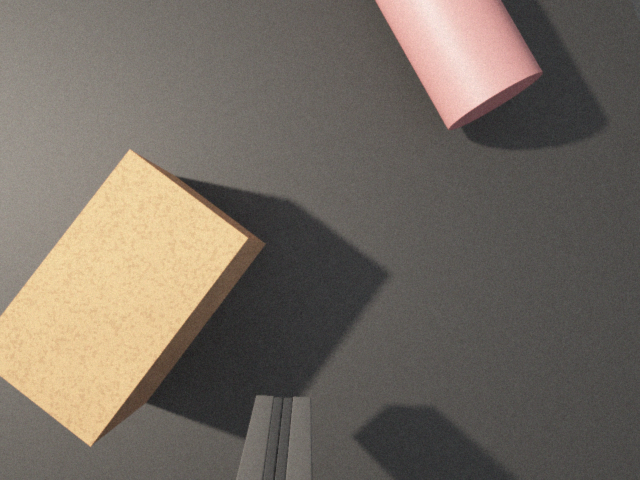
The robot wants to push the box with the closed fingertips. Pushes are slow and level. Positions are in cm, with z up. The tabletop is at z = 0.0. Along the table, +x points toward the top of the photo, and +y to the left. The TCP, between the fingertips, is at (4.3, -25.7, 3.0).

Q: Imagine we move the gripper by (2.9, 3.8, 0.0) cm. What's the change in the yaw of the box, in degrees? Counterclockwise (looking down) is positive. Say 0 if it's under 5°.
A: 0

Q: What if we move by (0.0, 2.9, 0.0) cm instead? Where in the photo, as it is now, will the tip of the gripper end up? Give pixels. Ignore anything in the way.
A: (183, 416)

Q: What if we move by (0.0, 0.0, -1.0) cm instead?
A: (286, 406)
